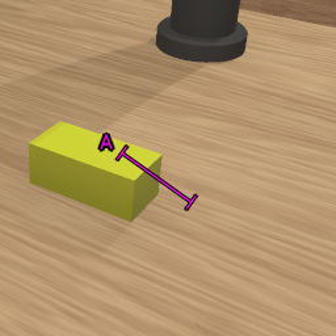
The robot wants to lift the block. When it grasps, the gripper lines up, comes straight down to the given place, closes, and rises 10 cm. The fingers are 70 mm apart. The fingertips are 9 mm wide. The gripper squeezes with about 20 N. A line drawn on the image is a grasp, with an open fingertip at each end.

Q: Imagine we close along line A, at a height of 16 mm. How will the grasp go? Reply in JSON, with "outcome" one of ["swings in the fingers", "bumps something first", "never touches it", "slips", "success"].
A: {"outcome": "slips"}
